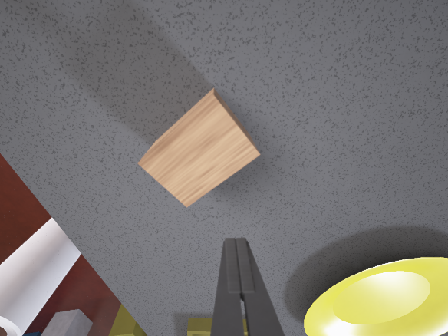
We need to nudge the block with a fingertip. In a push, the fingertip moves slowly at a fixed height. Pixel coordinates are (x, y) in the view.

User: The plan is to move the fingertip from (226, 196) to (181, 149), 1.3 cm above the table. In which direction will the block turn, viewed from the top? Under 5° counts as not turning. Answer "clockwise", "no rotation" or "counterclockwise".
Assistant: clockwise
